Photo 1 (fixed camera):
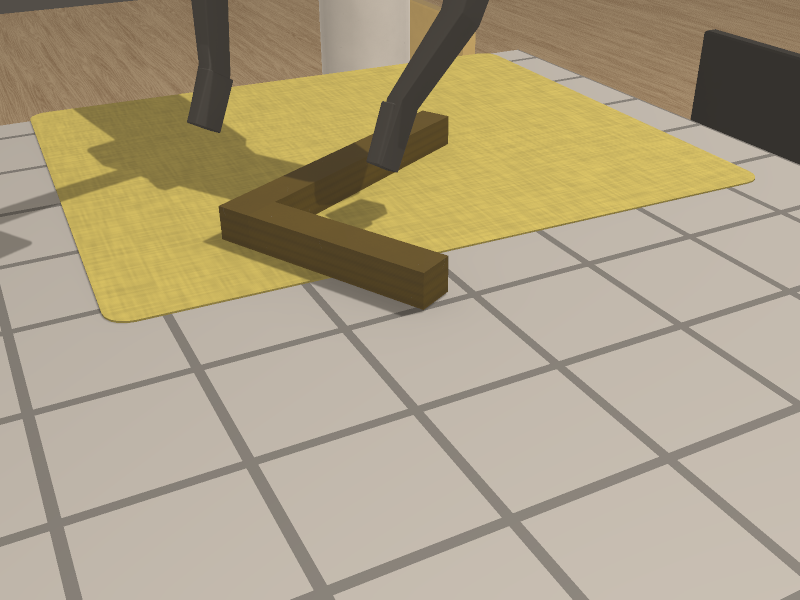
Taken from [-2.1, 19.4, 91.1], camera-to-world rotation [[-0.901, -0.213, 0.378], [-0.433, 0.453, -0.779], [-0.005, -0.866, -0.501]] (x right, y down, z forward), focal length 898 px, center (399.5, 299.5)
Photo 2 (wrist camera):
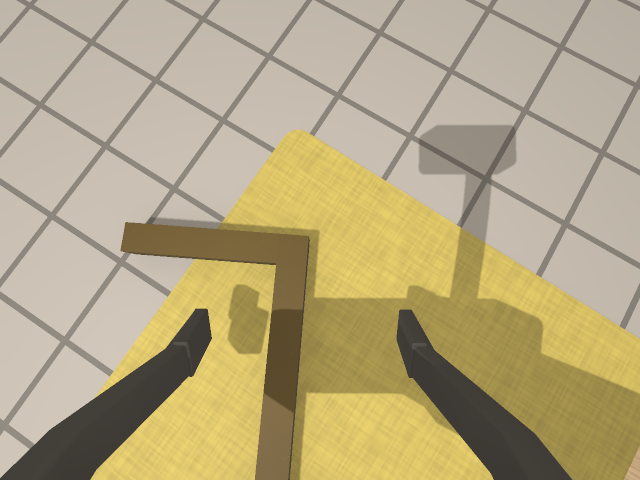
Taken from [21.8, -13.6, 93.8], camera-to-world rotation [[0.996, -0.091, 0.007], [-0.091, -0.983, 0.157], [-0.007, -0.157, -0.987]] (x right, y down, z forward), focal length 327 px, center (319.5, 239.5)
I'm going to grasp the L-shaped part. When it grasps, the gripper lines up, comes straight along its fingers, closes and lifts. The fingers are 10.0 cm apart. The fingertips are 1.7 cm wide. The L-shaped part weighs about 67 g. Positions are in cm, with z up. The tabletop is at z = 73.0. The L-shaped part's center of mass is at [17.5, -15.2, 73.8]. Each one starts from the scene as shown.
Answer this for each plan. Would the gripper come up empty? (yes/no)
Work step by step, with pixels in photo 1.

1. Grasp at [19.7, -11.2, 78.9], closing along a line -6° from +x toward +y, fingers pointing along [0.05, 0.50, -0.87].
Open fingertips: [163, 94] and [348, 132]
Their height above the table: 5.9 cm
Way in: clear.
Between the pads: nothing. They close 4.5 cm short of it.
Answer: yes

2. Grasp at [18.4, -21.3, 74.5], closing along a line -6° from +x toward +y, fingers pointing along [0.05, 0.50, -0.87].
Open fingertips: [310, 124] and [470, 157]
Their height above the table: 1.5 cm
Way in: clear.
The fingers overlap it by 0.7 cm from their tips.
Width at the pads: 1.8 cm
Once gripped, the pads press on it about 5° from head-on.
Weight: about 67 g
Center of mass: [346, 197]
The pads can hold that.
Answer: no

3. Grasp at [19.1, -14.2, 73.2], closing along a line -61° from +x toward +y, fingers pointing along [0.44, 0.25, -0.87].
Open fingertips: [310, 171] and [305, 258]
Their height above the table: 0.2 cm
Way in: a finger hits the L-shaped part at [347, 229].
Answer: yes

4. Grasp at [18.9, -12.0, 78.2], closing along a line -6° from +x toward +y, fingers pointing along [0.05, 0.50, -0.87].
Open fingertips: [192, 106] and [377, 144]
Their height above the table: 5.2 cm
Way in: clear.
Between the pads: nothing. They close 3.6 cm short of it.
Answer: yes
